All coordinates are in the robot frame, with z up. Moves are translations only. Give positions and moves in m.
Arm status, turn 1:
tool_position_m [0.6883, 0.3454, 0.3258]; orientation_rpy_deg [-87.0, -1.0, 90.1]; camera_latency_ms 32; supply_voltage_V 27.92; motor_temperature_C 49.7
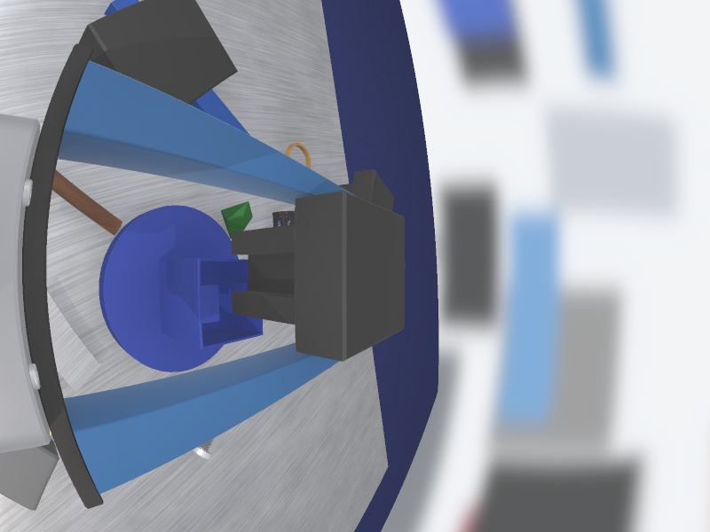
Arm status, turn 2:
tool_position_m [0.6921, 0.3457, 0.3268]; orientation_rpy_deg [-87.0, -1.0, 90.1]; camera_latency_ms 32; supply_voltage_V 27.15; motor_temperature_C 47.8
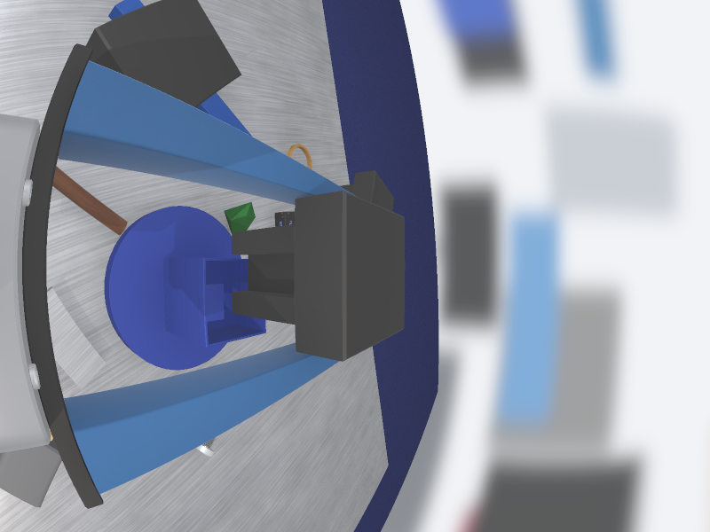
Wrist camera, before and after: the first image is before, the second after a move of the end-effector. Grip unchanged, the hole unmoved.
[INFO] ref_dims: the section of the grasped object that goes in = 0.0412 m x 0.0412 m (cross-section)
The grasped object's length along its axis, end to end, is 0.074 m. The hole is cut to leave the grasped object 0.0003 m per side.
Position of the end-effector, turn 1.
[0.6883, 0.3454, 0.3258]
